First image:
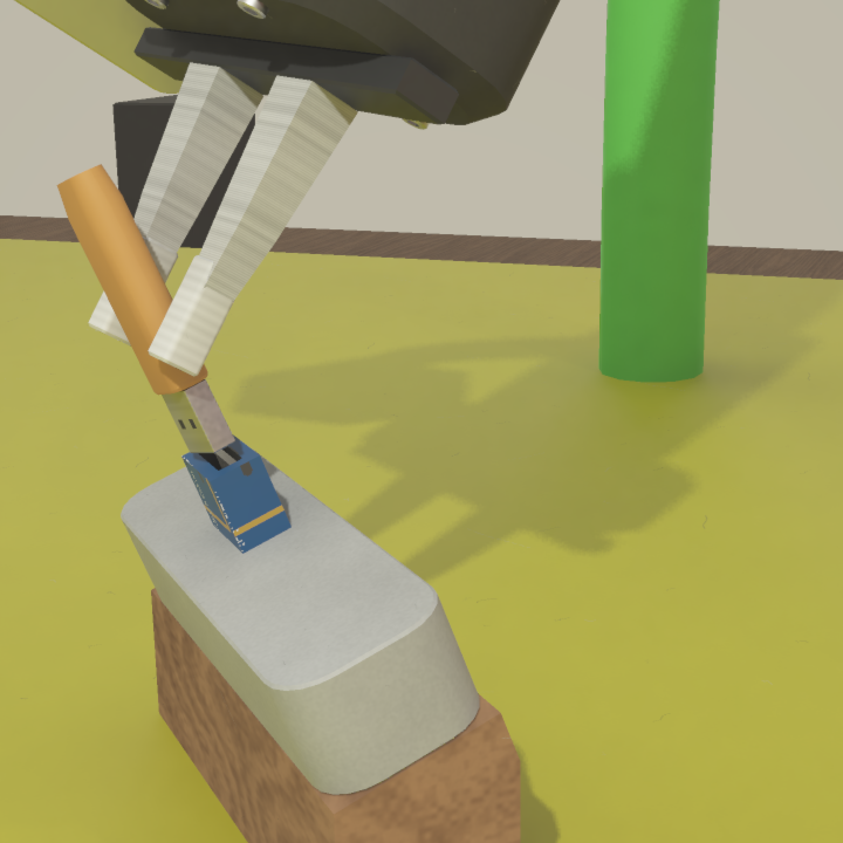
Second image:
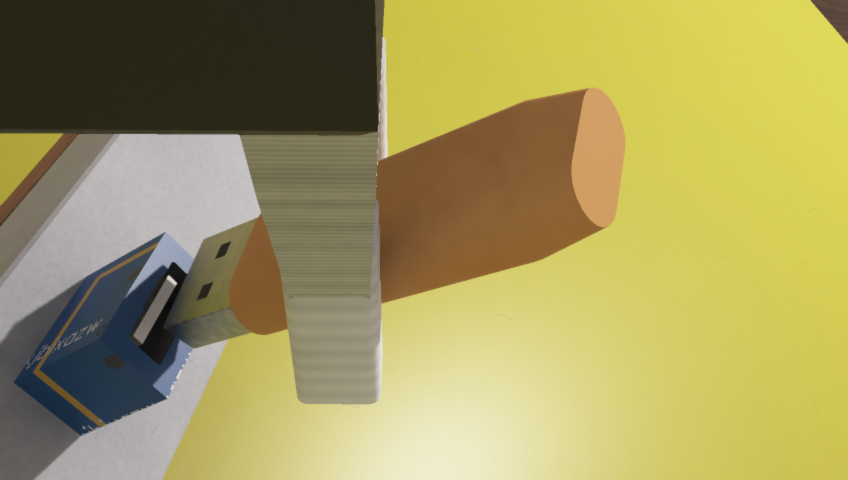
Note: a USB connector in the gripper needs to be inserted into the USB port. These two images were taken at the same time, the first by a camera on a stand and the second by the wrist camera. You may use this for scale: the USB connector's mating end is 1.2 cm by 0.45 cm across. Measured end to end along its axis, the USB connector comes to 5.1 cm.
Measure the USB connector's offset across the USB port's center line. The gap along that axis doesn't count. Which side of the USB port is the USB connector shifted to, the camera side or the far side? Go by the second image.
The far side, 3 mm.
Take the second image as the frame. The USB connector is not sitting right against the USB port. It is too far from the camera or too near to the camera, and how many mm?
Too far from the camera, by 3 mm.
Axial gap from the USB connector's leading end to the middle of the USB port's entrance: 3 mm
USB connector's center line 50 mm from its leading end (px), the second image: x=588, y=159
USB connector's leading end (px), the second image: x=198, y=292
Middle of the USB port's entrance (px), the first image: x=219, y=455
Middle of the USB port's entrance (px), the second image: x=166, y=311
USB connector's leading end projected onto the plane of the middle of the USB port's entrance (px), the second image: x=181, y=301
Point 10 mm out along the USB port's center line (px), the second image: x=230, y=279
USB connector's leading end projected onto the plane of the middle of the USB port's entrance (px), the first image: x=219, y=461
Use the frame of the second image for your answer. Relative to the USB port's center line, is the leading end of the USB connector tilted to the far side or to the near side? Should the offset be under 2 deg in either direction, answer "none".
Far side
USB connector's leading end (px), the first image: x=212, y=447
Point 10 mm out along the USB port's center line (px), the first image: x=197, y=406
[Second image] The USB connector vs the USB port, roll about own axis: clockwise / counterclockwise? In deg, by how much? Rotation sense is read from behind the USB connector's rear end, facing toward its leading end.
Counterclockwise, 9 deg
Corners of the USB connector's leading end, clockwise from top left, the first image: x=189, y=453, x=211, y=441, x=236, y=441, x=214, y=453
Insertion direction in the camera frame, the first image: [0.34, 0.86, 0.39]
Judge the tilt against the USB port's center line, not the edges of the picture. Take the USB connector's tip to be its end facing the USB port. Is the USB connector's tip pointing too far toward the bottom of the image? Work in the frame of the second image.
No
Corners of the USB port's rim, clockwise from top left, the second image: x=172, y=260, x=201, y=288, x=160, y=366, x=127, y=337
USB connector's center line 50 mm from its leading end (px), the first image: x=81, y=180
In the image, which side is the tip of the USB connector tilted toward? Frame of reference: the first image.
Right
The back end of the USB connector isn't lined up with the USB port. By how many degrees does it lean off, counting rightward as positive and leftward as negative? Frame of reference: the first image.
-2°
